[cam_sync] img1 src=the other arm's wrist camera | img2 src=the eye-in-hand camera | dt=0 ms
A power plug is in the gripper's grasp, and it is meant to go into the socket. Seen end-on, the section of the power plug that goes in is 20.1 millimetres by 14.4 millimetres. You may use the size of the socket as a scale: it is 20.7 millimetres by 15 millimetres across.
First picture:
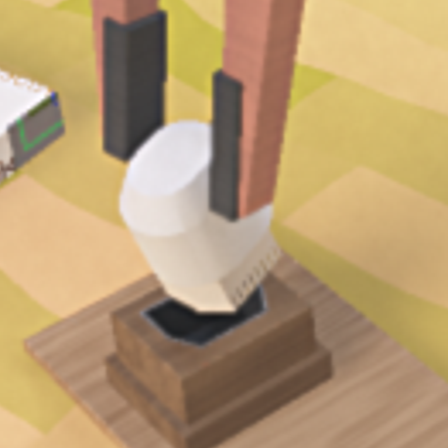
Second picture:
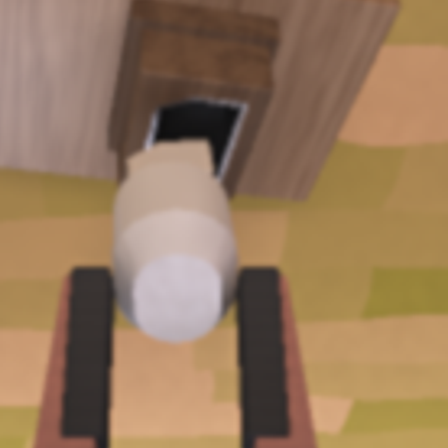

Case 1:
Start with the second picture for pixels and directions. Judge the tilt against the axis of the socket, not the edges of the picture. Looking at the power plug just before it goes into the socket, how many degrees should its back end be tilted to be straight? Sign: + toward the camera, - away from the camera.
-17°

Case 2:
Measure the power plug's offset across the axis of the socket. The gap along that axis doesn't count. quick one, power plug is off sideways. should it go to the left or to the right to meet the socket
to the right

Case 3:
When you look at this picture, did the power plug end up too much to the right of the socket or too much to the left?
left

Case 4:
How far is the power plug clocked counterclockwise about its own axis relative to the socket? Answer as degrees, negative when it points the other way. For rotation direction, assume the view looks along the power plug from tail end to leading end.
12

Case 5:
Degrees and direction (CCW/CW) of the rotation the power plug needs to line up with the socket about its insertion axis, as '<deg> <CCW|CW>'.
12 CW
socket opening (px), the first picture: [210, 308]
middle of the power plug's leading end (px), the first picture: [230, 269]
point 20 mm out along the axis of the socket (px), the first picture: [199, 226]
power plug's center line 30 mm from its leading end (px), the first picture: [177, 167]
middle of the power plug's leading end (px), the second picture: [168, 190]
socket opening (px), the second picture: [191, 141]
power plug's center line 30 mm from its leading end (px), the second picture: [176, 289]
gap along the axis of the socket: 10.7 mm
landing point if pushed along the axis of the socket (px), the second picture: [166, 149]
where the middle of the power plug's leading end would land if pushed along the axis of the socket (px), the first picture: [235, 312]
